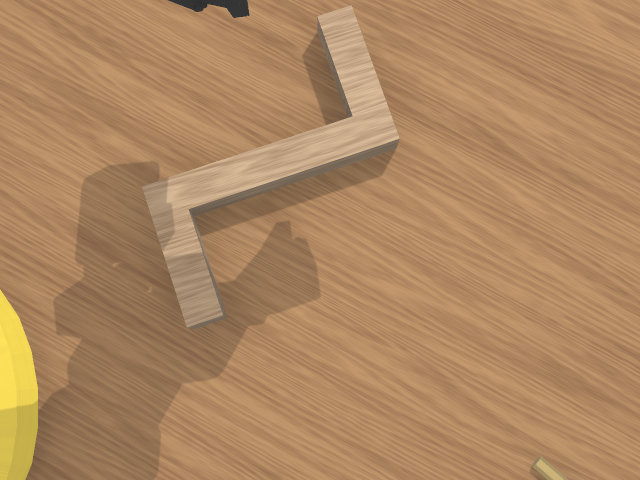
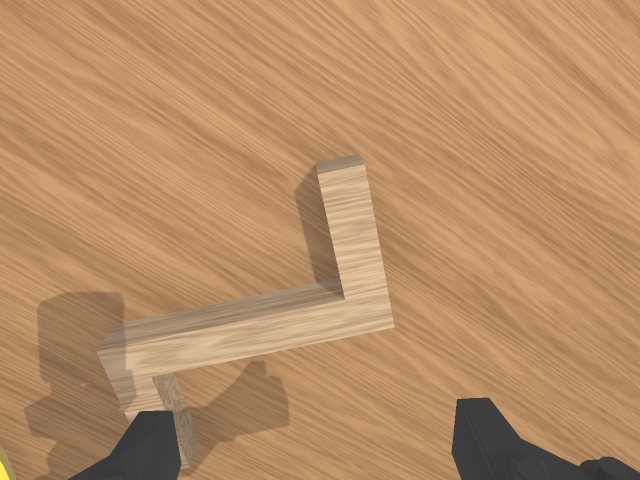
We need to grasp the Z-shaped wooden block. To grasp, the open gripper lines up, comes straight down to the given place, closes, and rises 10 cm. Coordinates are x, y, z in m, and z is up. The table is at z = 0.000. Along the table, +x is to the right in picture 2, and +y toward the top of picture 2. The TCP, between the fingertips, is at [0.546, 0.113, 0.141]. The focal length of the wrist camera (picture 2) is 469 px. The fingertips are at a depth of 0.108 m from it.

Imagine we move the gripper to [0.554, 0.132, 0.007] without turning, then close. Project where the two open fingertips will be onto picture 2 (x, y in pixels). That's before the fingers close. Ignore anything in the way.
[260, 195] and [392, 191]

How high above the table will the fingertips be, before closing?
0.007 m

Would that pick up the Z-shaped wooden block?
Yes
